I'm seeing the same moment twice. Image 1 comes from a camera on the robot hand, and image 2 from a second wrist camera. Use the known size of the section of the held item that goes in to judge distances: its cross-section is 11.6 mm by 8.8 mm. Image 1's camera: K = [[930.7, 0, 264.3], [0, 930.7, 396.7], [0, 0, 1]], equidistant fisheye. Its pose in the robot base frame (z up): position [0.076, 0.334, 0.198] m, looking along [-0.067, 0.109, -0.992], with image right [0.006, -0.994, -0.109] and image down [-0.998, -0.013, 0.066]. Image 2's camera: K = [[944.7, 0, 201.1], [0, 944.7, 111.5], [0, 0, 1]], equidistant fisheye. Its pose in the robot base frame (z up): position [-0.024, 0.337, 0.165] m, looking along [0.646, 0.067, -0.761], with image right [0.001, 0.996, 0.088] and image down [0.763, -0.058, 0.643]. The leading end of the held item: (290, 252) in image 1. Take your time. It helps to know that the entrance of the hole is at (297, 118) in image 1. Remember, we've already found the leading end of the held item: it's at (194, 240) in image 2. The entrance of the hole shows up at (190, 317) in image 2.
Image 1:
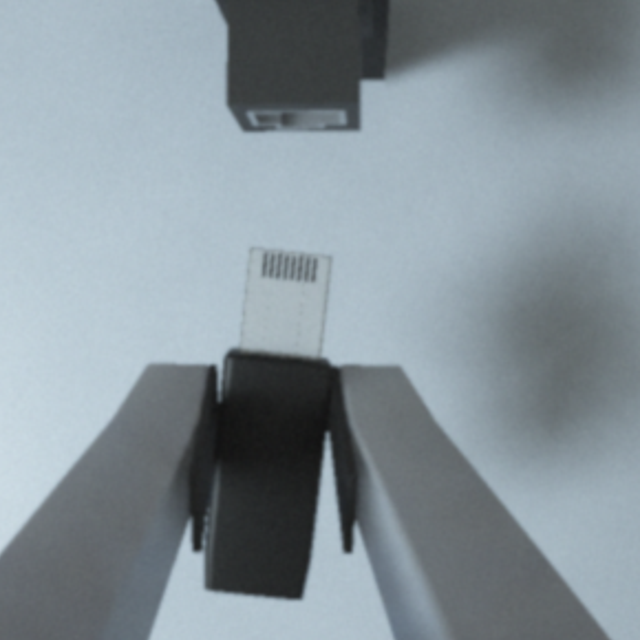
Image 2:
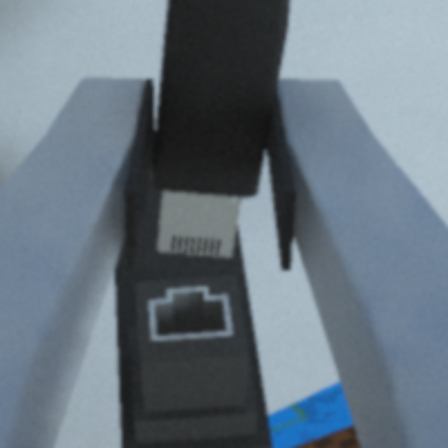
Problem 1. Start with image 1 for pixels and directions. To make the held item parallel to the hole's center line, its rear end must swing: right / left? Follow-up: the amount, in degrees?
6° right

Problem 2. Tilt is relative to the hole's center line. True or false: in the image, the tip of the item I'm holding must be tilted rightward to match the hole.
False

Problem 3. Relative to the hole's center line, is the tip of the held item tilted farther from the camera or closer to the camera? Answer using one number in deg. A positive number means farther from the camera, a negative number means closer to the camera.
-3

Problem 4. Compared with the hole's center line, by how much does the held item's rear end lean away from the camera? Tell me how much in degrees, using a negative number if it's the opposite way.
3
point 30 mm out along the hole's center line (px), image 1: (297, 323)
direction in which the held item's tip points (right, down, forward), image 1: [0.11, -0.99, -0.13]
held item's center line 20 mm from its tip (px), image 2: (208, 143)
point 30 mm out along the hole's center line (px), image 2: (188, 197)
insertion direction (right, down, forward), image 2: [0.00, 0.76, 0.65]
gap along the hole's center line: 19.7 mm
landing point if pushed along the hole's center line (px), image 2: (195, 315)
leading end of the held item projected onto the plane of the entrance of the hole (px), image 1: (291, 118)

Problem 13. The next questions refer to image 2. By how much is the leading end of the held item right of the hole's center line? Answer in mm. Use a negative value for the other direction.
0.9

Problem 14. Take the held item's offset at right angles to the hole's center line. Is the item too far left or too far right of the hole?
right

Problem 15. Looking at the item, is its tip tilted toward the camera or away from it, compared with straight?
toward

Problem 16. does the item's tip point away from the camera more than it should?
no
